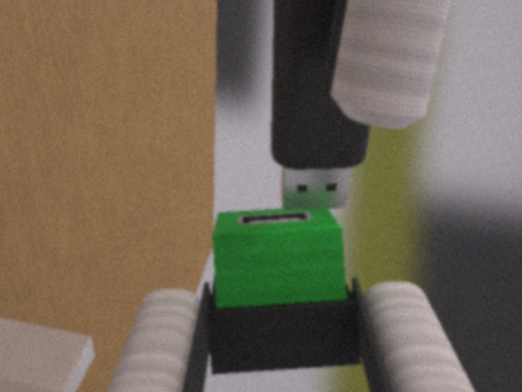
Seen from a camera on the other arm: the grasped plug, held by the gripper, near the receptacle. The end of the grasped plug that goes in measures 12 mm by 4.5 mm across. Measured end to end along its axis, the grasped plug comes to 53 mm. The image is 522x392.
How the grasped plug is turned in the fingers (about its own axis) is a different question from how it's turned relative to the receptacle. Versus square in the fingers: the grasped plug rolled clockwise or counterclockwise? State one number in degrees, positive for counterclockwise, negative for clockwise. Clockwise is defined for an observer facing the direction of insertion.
-3.2

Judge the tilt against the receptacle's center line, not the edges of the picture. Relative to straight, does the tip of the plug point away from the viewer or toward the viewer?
away

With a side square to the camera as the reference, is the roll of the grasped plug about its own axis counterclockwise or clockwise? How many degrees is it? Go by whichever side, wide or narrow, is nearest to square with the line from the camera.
12.2° counterclockwise

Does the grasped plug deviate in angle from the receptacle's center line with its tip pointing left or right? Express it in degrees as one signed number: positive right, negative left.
-4.9

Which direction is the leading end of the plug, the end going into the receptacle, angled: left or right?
left

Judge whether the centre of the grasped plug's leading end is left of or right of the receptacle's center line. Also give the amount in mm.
7.5 mm right

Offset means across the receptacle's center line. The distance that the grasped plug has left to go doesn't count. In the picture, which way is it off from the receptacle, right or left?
right
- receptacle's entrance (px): (274, 218)
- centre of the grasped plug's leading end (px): (312, 201)
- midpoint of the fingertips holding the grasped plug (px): (336, 95)
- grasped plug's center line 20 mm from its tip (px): (320, 115)
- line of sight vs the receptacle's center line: 74.9°
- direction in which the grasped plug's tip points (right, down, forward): [0.01, 0.84, 0.54]
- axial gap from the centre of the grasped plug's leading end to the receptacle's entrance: 3.0 mm
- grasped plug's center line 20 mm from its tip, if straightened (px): (306, 96)
